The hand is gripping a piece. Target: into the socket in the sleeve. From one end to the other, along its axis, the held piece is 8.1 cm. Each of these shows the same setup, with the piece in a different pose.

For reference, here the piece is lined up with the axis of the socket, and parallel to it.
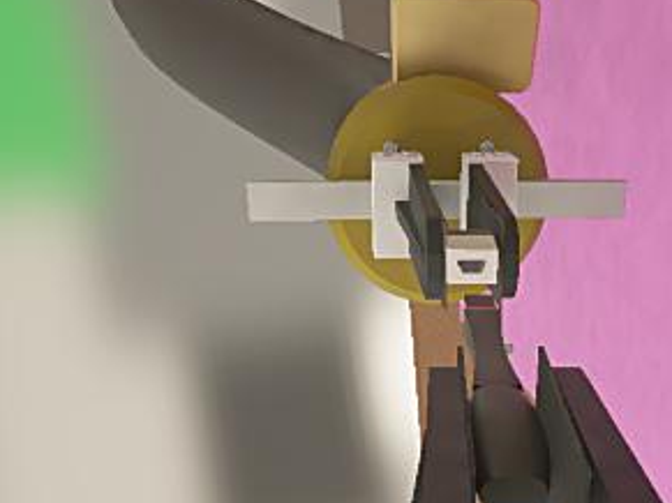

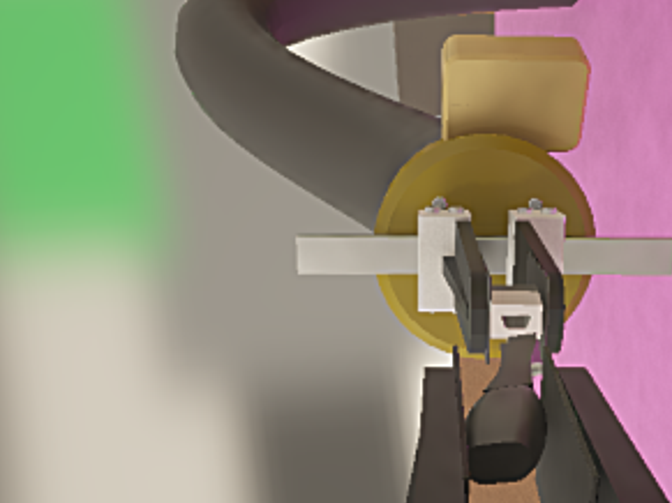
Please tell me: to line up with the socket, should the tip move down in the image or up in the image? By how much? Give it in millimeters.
1.4 mm down

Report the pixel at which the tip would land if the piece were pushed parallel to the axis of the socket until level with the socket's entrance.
[519, 316]

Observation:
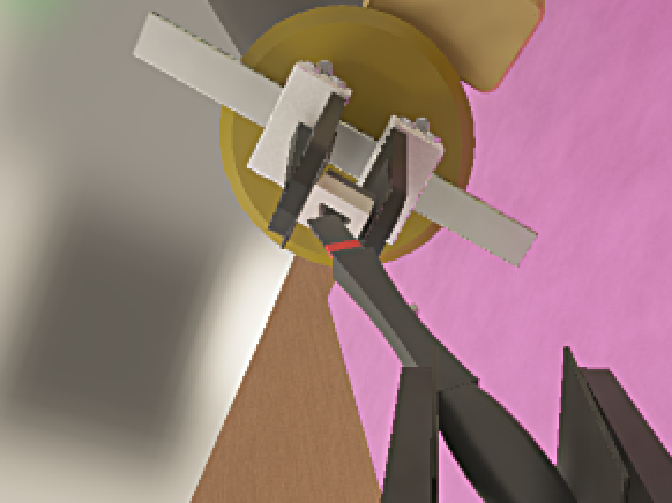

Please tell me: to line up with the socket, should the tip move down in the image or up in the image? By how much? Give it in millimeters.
0.9 mm down

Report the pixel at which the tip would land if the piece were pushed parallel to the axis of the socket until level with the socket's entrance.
[327, 213]

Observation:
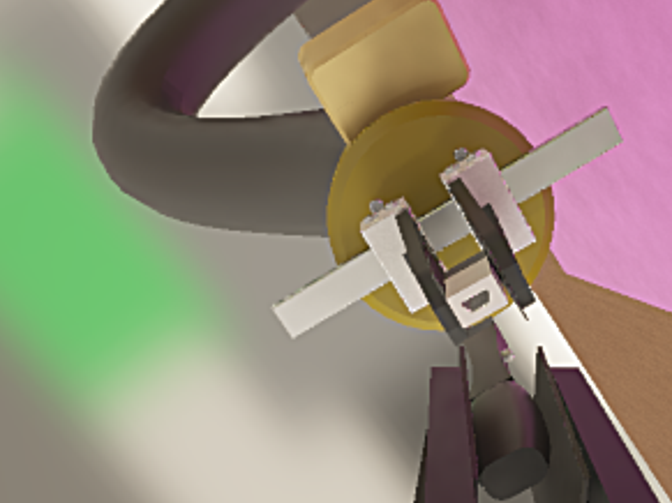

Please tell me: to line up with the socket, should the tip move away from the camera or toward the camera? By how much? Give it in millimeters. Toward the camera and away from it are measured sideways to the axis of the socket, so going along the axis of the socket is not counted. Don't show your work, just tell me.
0.2 mm away

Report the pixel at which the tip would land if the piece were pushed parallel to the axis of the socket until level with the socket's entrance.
[476, 301]
